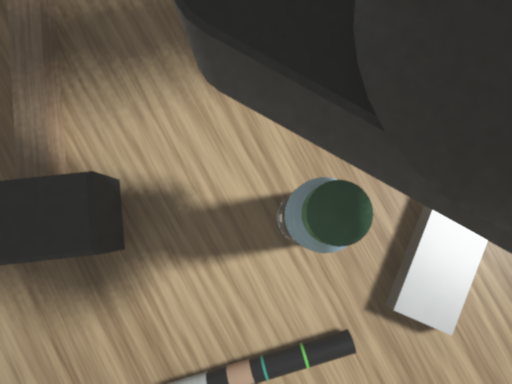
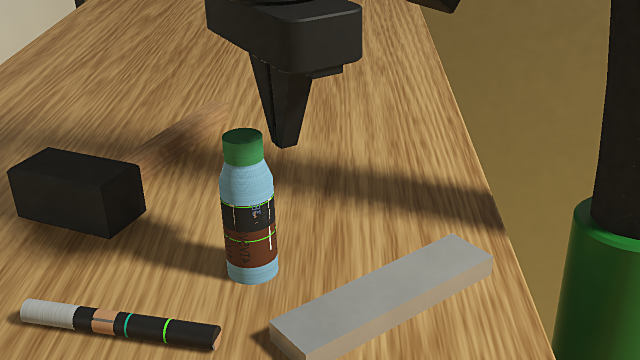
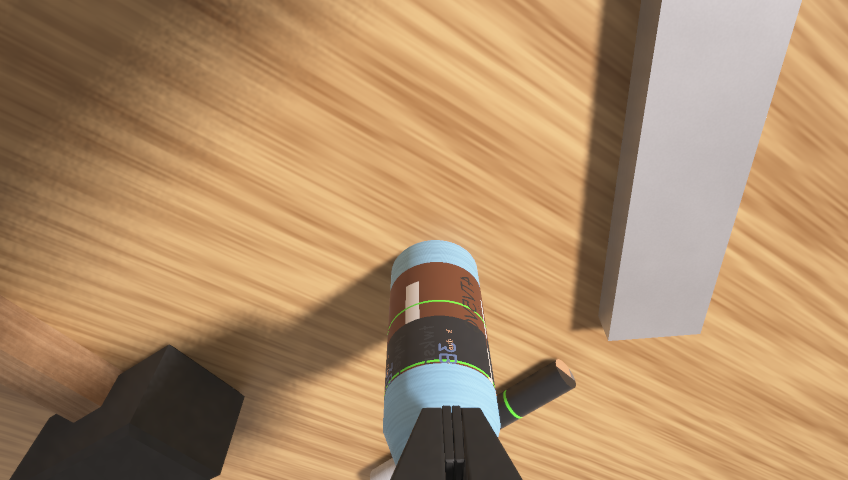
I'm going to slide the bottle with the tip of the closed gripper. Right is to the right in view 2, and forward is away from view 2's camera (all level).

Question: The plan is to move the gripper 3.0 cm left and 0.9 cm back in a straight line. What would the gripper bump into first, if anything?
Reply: The bottle
